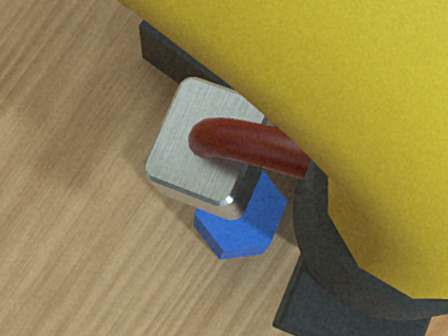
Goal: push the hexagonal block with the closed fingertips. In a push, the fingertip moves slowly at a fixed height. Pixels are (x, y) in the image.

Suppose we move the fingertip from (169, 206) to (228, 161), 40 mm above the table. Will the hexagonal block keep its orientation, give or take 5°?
No
